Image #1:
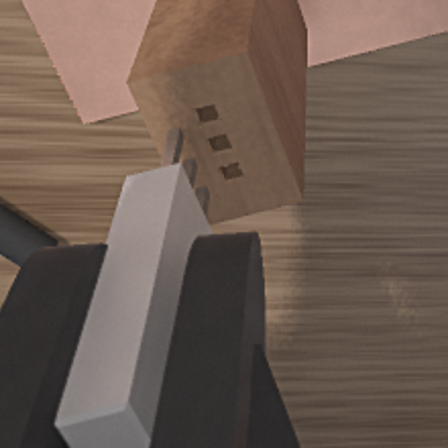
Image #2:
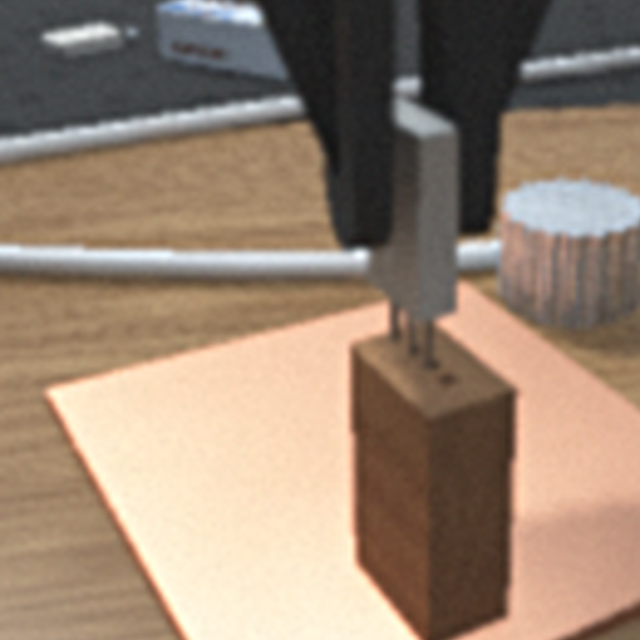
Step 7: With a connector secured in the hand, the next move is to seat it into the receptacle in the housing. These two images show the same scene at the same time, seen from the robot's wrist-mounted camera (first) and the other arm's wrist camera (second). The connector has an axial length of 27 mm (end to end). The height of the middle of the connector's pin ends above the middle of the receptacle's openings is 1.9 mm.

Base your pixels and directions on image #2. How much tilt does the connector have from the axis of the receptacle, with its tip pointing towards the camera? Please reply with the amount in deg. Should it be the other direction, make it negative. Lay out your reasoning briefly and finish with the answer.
If it were straight, the connector would be seen about 60° from end-on
It's seen about 60° from end-on
Its back end leans 60 - 60 = 0°
So: 0
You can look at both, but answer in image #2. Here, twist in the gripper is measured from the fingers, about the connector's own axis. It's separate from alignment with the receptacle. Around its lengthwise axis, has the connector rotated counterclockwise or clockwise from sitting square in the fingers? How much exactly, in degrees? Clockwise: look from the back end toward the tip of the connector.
counterclockwise, 13°
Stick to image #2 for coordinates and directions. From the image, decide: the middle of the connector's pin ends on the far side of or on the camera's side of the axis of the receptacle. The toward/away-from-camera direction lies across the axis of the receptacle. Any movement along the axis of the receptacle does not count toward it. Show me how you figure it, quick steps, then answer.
Image #2: tip at (410, 354), receptacle at (430, 364)
Image #1: tip at (190, 162), receptacle at (219, 144)
Let g be the gap along the axis, d the offset away from image #2's camera, and s the offset to the right in image #2
s ≈ -2.2 mm
In image #2 it looks 1.1 mm out along the axis: 0.87 g + 0.5 d = 1.1
In image #1 it looks 1.8 mm out along the axis: 0.65 g - 0.76 d + 0.05 s = 1.8
Solving: g = 1.8 mm, d = -1.0 mm
So: camera's side
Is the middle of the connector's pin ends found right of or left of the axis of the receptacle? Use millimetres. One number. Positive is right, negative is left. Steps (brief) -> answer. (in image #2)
Tip at (410, 354), receptacle at (430, 364)
Gap along the axis ≈ 1.9 mm
Pushed straight in, it lands at (410, 369)
Its miss has a component of 20.5 px left
Scale that way ≈ 9.2 px/mm
Offset = 20.5 / 9.2 = 2.2 mm
So: -2.2
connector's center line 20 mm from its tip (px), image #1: (148, 367)
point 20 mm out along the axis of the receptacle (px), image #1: (186, 336)
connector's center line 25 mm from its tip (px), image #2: (411, 135)
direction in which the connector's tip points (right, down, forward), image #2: [-0.03, 0.92, 0.39]
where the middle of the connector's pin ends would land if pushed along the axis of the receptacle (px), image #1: (193, 148)
